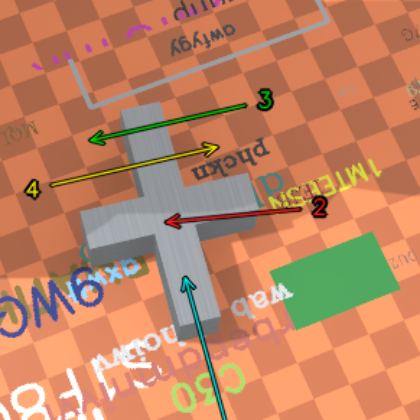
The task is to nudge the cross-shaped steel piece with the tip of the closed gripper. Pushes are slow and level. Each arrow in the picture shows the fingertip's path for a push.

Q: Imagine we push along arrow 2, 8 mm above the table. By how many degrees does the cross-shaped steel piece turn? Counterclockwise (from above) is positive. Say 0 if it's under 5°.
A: 0

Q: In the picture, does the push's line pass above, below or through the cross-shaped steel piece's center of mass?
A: Through it
